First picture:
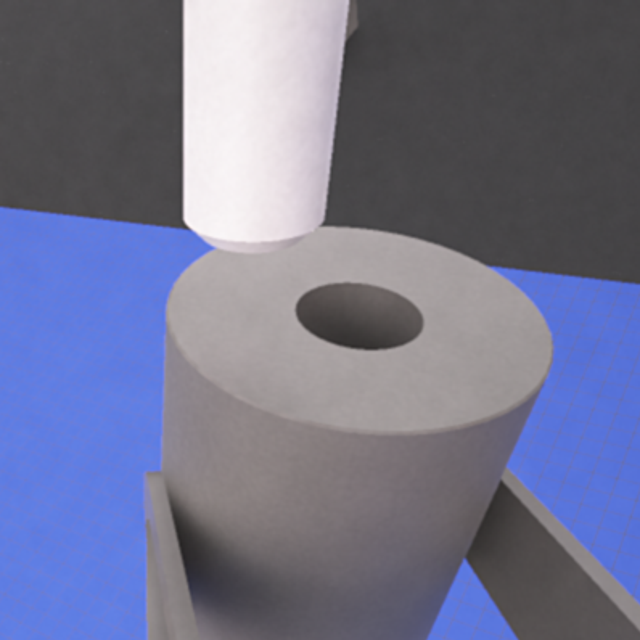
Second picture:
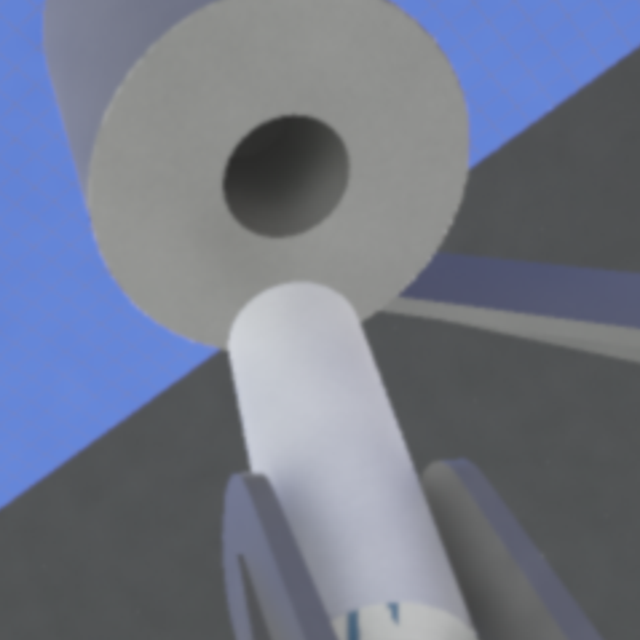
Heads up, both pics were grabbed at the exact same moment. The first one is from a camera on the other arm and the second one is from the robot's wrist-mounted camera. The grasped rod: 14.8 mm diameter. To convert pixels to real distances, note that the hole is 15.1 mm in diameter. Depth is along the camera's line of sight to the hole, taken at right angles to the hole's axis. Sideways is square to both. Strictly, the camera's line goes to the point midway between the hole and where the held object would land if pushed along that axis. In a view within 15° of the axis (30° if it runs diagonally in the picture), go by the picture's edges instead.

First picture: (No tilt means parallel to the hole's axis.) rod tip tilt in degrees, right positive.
3

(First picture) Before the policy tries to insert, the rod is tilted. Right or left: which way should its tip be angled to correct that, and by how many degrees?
Left, 3 degrees

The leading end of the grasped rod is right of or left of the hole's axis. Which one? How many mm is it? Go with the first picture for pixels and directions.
13 mm left

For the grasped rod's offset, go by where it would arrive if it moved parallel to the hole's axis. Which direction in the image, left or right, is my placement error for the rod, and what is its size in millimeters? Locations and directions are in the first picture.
Left, 13 mm

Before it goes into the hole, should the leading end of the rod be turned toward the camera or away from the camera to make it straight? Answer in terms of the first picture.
away

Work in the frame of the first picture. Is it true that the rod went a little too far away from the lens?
No

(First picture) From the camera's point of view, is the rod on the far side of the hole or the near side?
The near side
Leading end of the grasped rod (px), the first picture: (252, 233)
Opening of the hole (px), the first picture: (358, 314)
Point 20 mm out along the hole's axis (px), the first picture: (397, 145)
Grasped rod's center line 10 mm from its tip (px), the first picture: (257, 136)
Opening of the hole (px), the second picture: (286, 178)
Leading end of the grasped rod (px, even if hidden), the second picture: (291, 332)
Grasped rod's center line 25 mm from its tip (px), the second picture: (324, 450)
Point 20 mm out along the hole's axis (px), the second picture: (330, 245)
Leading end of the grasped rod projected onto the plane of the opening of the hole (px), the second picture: (269, 290)
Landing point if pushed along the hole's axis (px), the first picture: (242, 324)
